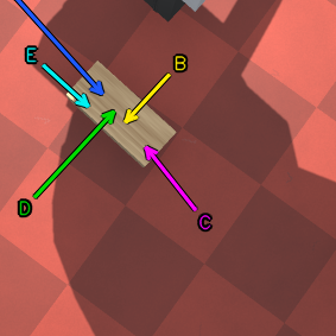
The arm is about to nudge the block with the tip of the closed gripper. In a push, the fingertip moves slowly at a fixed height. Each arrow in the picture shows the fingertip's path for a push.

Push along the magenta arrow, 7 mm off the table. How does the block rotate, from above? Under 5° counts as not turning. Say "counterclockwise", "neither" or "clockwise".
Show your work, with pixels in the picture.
The push goes from (194, 209) to (146, 148).
In the picture, it goes mostly up.
The center of mass is at (120, 114).
The push's line passes through the center of mass.
Pushing up, through the center of mass, slides it with almost no turn.
Answer: neither
